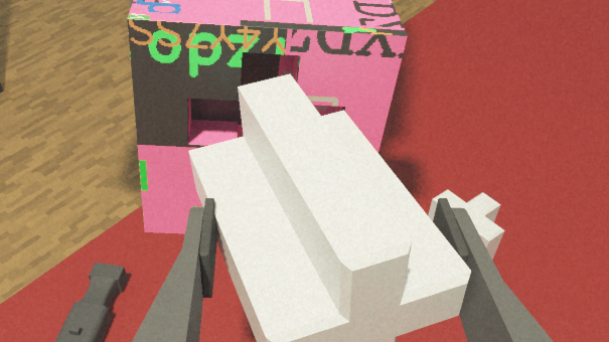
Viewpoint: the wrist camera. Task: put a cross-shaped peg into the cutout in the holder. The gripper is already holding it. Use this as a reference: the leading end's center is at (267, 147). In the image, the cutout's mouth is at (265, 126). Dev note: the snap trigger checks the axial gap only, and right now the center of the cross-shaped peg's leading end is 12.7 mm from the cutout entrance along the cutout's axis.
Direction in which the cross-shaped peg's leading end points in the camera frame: [-0.32, -0.66, 0.68]
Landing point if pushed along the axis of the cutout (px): (266, 116)
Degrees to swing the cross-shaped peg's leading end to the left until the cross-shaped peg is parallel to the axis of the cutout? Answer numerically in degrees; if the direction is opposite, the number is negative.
-17
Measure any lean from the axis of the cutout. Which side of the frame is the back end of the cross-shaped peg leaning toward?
Right
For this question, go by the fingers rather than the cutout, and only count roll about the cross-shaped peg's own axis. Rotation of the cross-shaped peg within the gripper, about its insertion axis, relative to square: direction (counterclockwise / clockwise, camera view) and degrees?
counterclockwise, 4°
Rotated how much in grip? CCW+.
+4°
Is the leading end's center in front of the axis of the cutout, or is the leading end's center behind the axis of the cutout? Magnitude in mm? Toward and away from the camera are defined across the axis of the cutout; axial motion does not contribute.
2.6 mm in front
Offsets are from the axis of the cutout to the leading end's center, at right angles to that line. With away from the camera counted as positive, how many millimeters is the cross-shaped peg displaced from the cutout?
-2.6 mm
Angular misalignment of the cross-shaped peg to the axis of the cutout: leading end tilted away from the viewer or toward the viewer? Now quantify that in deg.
2 degrees toward
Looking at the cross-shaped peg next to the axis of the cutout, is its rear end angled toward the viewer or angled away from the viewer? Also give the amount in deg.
2 degrees away
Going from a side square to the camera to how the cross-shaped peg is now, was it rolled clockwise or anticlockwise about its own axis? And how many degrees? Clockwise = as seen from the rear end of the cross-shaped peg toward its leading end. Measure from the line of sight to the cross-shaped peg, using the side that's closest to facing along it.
20 degrees clockwise
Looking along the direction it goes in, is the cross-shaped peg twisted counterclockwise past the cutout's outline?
Yes.
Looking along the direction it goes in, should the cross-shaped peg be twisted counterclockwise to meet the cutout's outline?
No.
